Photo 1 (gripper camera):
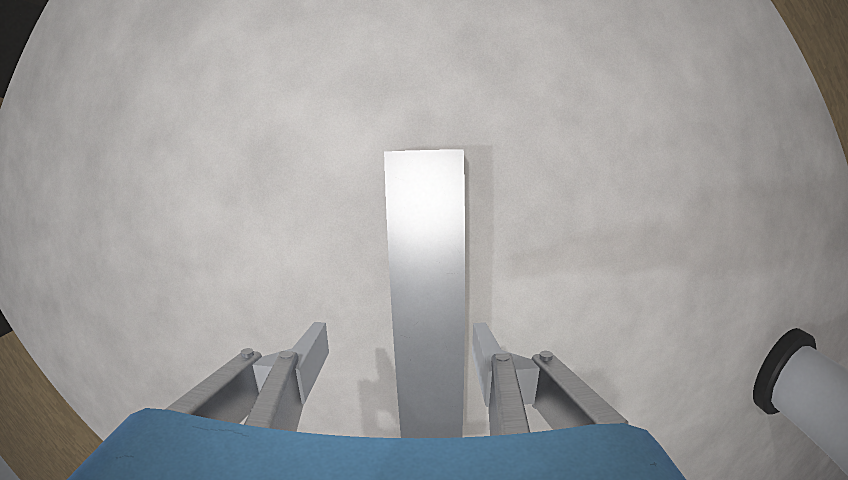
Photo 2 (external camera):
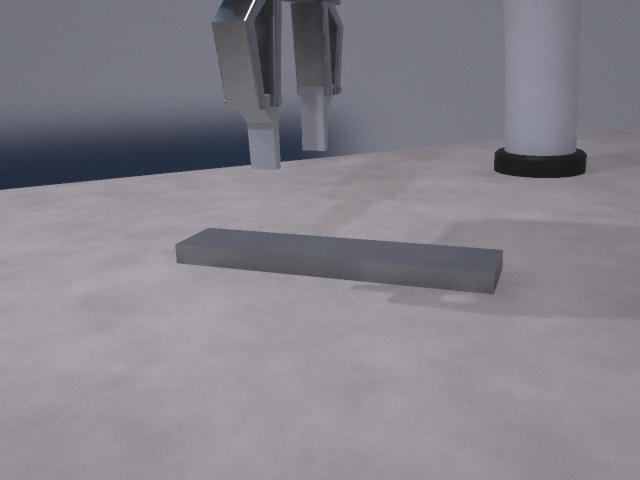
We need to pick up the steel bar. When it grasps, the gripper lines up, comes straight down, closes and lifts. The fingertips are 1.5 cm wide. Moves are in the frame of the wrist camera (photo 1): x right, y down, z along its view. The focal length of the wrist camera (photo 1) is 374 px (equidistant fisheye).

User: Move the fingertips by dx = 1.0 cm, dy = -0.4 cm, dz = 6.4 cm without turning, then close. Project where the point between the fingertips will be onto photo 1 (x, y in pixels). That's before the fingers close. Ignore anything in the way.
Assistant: (424, 303)

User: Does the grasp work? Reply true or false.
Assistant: true
